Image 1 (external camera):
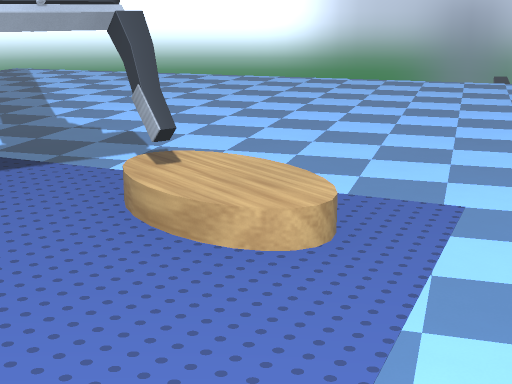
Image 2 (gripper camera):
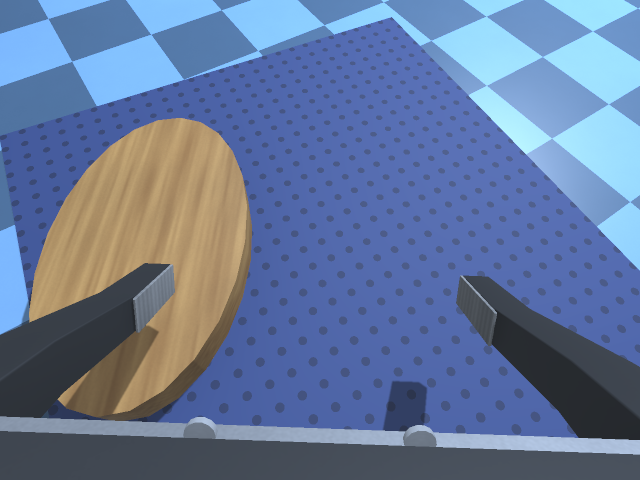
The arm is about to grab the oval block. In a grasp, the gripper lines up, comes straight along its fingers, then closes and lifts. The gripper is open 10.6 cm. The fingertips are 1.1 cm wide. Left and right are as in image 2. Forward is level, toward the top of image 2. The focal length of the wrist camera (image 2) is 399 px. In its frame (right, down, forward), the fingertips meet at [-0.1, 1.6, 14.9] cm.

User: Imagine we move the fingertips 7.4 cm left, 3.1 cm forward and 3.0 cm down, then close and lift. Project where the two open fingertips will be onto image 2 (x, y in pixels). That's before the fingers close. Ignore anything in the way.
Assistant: [46, 242] and [271, 250]

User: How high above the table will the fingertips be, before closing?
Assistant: 0.9 cm

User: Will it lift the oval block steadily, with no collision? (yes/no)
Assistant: yes
